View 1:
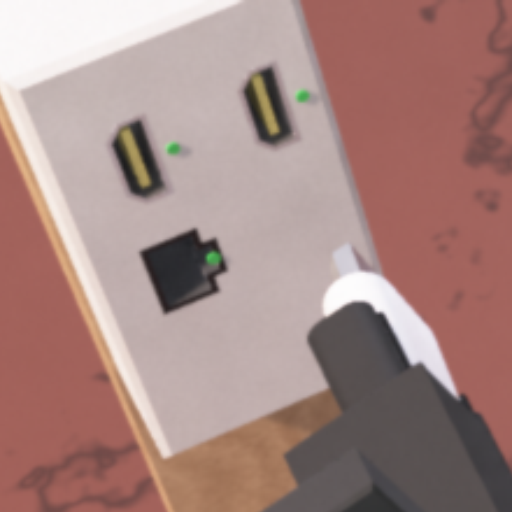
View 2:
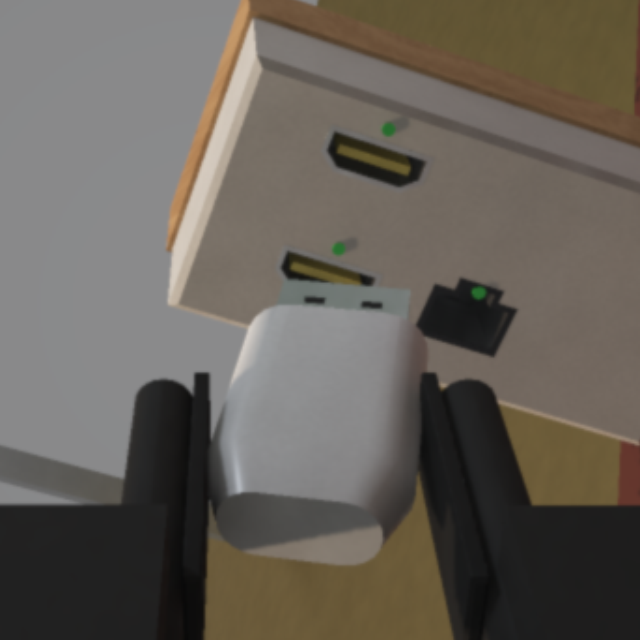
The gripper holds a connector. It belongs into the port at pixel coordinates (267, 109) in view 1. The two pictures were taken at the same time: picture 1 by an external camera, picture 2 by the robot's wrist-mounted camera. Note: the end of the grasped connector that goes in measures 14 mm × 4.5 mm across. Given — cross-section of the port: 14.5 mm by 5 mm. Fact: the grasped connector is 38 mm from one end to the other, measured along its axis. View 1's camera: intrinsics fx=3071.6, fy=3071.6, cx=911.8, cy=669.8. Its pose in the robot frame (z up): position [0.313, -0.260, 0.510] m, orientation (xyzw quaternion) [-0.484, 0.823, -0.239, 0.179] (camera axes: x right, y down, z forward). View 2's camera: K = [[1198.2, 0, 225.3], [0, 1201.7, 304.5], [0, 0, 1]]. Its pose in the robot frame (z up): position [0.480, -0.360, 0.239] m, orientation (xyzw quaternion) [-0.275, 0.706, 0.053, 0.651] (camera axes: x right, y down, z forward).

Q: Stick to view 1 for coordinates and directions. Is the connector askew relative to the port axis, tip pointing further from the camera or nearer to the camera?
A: Further

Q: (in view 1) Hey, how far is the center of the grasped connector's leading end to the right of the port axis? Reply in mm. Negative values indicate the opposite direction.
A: -1

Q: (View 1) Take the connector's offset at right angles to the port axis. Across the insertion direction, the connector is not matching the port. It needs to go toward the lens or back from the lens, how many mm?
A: Back from the lens, 8 mm.

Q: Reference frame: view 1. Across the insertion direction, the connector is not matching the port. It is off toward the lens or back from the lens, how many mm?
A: Toward the lens, 8 mm.

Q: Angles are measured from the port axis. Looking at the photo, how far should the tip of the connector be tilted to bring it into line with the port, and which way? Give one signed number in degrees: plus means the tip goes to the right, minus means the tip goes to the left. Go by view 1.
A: -5.5°

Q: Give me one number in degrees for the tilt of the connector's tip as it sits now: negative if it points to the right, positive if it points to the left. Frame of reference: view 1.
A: -5.5°

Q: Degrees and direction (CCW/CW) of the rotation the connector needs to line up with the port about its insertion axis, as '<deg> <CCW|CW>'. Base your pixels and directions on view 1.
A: 19.0 CW

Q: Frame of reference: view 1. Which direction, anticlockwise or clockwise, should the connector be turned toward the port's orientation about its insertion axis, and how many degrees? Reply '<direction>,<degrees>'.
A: clockwise,19.0
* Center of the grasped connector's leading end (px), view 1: (364, 283)
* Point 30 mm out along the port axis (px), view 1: (345, 242)
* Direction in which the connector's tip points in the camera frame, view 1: [-0.34, -0.66, 0.67]
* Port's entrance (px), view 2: (374, 162)
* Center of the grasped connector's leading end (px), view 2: (346, 300)
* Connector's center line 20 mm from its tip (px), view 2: (324, 403)
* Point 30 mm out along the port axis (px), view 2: (401, 247)
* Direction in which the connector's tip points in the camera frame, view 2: [0.19, -0.50, 0.84]
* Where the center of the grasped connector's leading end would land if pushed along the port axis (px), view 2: (317, 156)
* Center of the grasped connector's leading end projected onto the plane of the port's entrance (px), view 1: (241, 72)
